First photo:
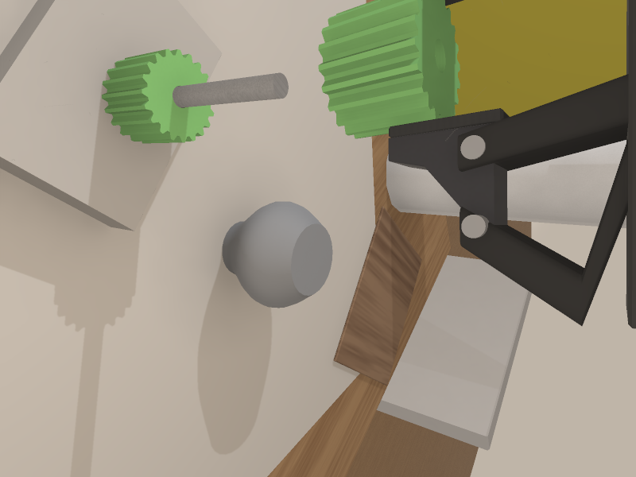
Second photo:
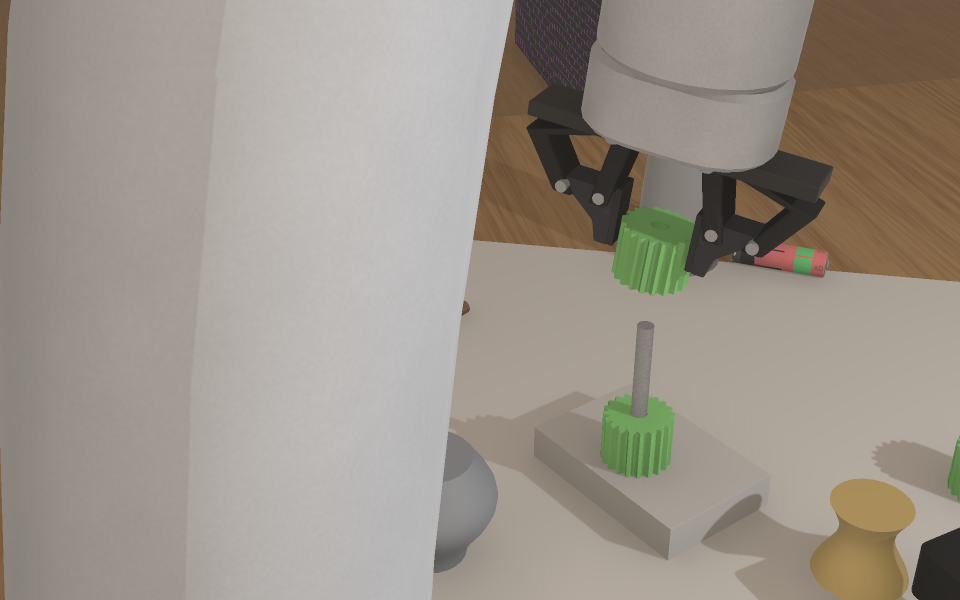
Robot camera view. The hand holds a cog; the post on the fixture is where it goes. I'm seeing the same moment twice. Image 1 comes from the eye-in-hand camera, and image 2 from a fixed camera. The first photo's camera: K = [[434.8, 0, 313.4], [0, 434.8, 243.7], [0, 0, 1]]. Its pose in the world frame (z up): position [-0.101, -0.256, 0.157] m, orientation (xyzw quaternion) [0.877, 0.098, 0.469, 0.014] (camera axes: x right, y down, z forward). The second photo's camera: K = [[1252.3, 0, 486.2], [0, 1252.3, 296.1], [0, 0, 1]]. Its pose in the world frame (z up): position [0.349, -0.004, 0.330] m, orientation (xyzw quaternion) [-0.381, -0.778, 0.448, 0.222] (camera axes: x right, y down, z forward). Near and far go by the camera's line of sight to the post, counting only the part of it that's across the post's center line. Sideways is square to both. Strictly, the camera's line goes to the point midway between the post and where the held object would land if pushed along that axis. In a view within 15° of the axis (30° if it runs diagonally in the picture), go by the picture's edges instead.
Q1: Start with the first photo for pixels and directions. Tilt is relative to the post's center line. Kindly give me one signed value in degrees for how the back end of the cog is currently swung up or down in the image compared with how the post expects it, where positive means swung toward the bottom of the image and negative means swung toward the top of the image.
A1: -6°
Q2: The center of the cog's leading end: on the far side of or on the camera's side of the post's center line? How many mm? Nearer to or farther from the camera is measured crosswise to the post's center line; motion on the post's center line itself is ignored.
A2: 0.0 mm
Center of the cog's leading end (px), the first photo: (351, 78)
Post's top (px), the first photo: (280, 85)
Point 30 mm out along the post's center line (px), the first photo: (381, 74)
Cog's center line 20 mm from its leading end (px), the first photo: (431, 58)
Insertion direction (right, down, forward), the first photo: [-0.82, -0.12, 0.56]
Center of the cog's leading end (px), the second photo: (649, 275)
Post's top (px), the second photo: (645, 325)
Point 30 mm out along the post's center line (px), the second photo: (651, 256)
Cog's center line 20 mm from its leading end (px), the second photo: (659, 229)
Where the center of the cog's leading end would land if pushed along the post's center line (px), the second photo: (645, 325)
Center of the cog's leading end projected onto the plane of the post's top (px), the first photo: (281, 86)
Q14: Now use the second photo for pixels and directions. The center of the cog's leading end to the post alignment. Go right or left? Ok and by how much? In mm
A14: Right, 0.1 mm
